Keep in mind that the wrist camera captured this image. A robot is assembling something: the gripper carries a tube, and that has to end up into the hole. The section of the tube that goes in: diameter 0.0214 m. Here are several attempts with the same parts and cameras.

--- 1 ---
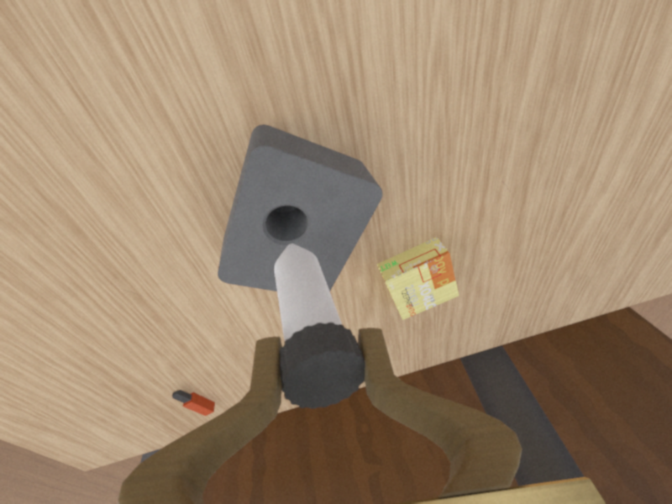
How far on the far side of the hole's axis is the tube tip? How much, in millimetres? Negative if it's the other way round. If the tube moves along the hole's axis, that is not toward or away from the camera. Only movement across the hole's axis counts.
2.7

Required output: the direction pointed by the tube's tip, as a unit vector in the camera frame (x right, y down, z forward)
[-0.25, -0.50, 0.83]

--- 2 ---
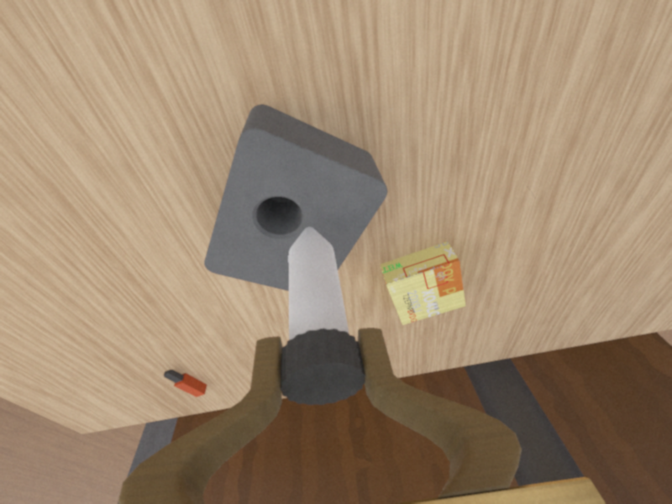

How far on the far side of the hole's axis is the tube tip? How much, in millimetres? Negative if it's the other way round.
2.3

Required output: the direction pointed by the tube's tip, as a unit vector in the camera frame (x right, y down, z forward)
[-0.12, -0.63, 0.77]

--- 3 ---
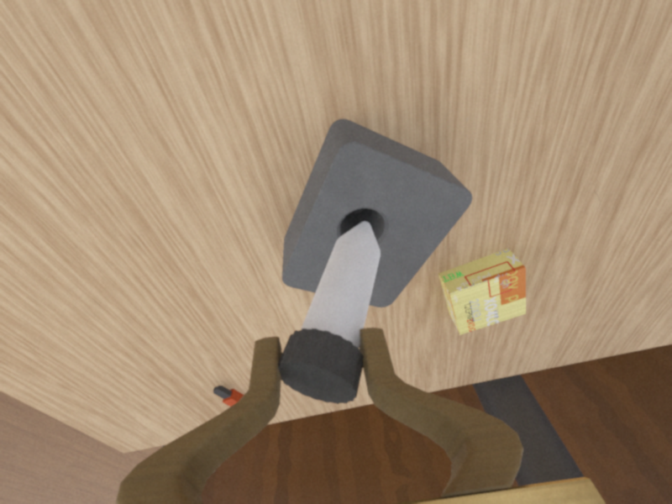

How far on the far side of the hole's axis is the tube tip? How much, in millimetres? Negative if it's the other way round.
-5.1

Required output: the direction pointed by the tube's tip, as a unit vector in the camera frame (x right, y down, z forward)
[0.26, -0.66, 0.70]

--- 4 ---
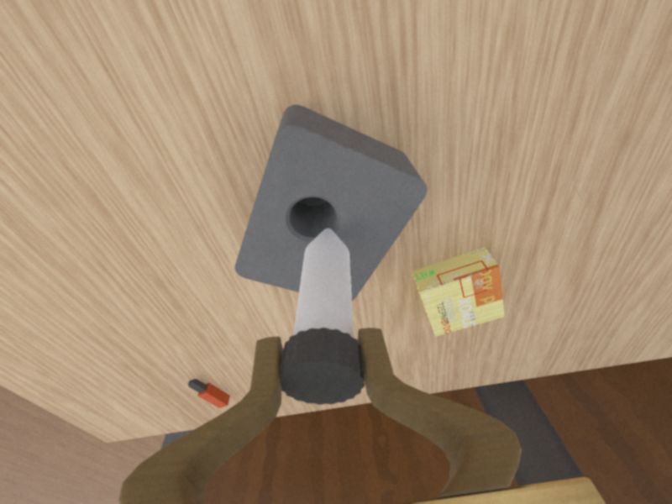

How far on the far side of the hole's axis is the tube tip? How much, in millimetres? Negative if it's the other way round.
7.9

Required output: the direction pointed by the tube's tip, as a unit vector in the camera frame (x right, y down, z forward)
[0.01, -0.62, 0.79]
